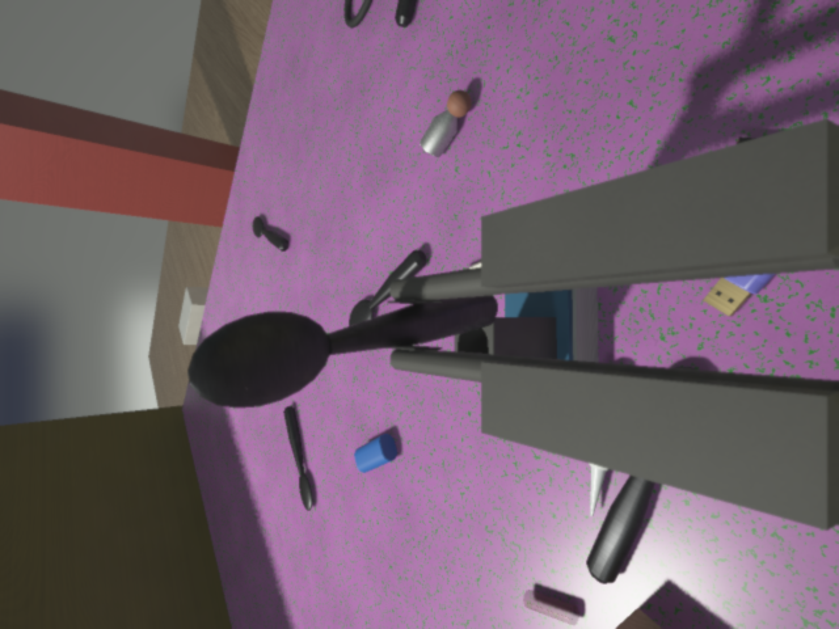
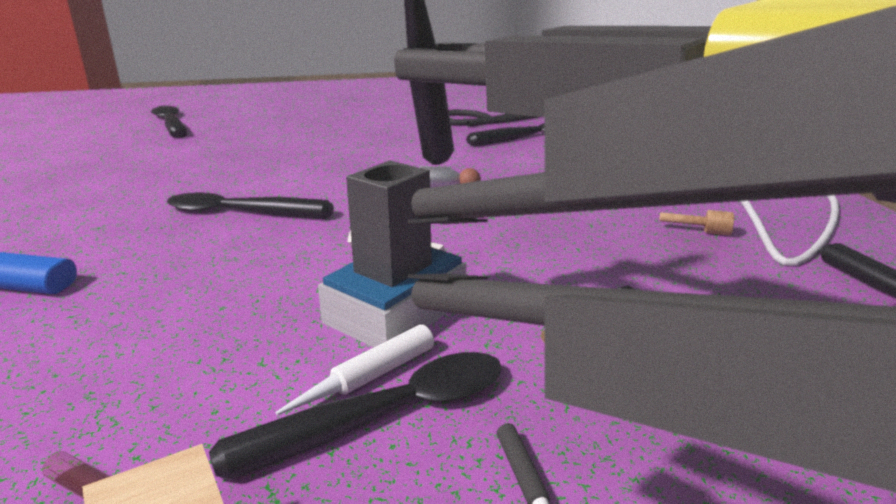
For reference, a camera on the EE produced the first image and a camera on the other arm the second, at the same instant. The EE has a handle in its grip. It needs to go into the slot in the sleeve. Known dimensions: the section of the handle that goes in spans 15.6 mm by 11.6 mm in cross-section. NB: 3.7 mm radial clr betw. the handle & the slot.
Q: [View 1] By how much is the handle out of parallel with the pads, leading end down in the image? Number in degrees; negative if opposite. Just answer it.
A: -10
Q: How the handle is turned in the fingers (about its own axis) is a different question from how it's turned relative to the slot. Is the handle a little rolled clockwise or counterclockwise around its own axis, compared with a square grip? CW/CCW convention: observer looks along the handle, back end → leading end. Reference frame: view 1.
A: clockwise
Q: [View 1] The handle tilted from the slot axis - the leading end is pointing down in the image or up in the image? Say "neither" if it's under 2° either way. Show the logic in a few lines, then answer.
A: Leading end at (491, 306)
50 mm back along its center line: (396, 328)
If it were straight, that would be at (397, 303)
The difference has a component of 24.6 px down in the image
At about 2.82 px/mm, that's 24.6 / 2.82 = 8.7 mm
Its back end leans asin(8.7 / 50) = 10° that way, so its leading end points up in the image
=> up
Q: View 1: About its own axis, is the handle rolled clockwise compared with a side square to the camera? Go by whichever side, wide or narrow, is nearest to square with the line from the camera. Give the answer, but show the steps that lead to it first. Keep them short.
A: Across its leading end, its midline runs from (491, 295) to (491, 317)
Square to the camera, that would run from (489, 296) to (494, 317)
So it's rolled about 17° clockwise
=> yes
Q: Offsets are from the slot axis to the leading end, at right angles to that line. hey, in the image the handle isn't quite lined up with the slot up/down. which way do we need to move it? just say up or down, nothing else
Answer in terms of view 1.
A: down
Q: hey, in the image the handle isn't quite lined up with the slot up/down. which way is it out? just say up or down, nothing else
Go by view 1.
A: up
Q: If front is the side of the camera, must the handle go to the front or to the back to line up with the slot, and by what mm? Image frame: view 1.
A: To the back, 14.8 mm.
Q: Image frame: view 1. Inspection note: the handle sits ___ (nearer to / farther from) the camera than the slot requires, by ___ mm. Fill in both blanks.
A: Nearer to, 14.8 mm
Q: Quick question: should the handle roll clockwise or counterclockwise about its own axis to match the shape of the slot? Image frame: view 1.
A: counterclockwise
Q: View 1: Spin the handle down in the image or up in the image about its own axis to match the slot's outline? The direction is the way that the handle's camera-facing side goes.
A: up
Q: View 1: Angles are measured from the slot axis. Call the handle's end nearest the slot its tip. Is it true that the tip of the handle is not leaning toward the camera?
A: No
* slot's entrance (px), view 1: (472, 349)
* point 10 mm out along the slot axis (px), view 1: (457, 349)
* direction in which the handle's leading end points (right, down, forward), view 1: [0.78, -0.18, 0.60]
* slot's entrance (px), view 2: (388, 172)
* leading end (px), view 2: (439, 160)
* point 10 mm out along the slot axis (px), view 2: (387, 151)
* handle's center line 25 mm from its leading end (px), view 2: (431, 108)
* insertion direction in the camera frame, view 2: [0.01, 0.90, 0.44]
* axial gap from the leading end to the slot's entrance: 3.6 mm
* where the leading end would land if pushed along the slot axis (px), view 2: (439, 168)
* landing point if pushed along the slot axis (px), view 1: (497, 306)
